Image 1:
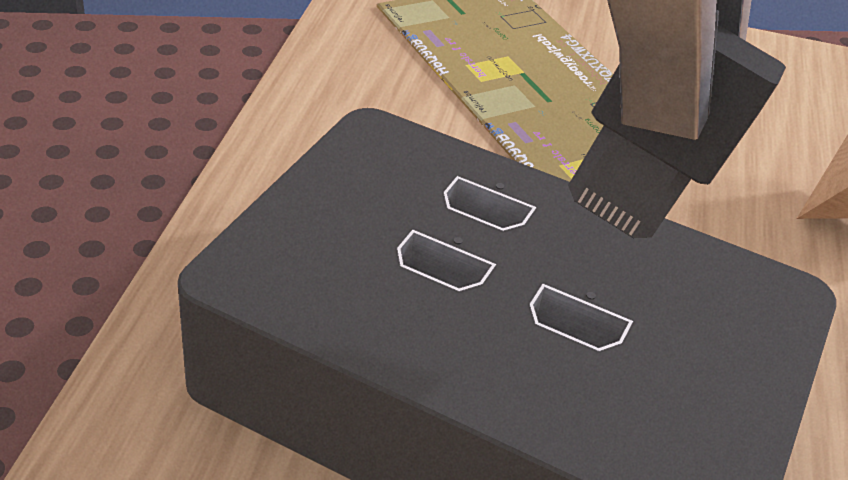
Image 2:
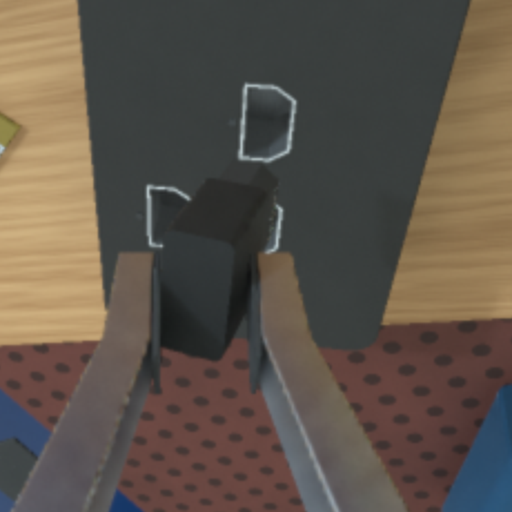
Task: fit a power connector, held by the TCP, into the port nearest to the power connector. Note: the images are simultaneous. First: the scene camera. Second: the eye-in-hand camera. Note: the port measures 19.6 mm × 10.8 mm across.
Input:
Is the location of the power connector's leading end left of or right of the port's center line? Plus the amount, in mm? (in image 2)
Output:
1 mm left

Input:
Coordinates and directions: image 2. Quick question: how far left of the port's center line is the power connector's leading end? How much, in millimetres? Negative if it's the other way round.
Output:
+1

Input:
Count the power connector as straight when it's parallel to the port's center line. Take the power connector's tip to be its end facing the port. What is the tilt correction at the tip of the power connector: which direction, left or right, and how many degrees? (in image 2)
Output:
Left, 11°

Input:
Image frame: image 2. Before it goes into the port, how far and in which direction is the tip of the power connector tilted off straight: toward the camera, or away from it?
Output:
13° away from the camera
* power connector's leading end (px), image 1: (610, 210)
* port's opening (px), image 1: (577, 319)
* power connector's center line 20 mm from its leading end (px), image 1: (662, 127)
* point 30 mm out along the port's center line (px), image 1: (607, 211)
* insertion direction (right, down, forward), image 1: [-0.10, 0.74, 0.67]
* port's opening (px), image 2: (267, 124)
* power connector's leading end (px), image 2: (252, 203)
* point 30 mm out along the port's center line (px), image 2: (257, 205)
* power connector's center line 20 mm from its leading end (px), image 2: (225, 246)
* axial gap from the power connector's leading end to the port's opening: 30 mm
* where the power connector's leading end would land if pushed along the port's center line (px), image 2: (262, 123)
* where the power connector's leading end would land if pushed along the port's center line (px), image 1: (580, 317)
